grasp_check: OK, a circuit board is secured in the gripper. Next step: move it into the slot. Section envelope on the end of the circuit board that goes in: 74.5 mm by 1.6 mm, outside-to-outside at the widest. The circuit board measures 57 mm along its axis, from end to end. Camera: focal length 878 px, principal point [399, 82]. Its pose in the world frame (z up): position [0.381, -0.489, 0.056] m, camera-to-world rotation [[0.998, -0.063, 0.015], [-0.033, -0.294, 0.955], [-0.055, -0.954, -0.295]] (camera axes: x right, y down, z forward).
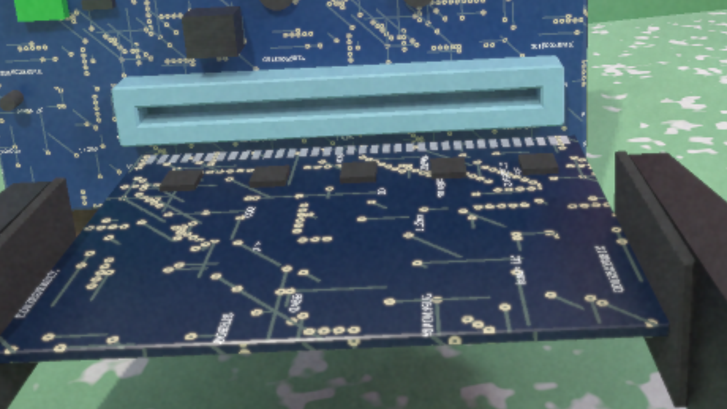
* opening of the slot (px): [338, 107]
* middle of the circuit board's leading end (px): [356, 149]
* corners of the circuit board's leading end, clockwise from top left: [149, 155], [565, 135], [565, 144], [150, 163]
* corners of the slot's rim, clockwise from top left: [136, 108], [540, 89], [540, 105], [139, 125]
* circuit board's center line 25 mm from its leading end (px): [346, 213]
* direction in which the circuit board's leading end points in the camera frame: [0.01, -0.30, 0.95]
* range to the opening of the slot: 16.6 cm
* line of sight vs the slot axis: 19.4°
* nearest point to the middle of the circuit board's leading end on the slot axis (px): [330, 138]
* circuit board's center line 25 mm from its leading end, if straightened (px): [346, 213]
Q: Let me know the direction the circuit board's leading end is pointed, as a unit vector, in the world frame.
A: [0.04, 1.00, 0.00]
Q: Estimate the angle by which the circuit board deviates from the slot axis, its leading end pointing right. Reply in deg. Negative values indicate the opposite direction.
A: 0.0
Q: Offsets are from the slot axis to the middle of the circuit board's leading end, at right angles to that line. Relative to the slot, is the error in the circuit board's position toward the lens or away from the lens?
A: Away from the lens
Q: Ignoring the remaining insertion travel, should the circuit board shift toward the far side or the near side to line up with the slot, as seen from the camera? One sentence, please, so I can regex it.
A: It should shift toward the near side.
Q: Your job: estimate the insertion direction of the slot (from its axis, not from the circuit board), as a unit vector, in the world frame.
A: [0.04, 1.00, 0.00]
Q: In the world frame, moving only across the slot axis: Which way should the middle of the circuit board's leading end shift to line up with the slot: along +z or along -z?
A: +z
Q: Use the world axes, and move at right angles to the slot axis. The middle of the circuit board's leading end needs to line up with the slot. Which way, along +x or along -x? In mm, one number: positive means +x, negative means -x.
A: -4
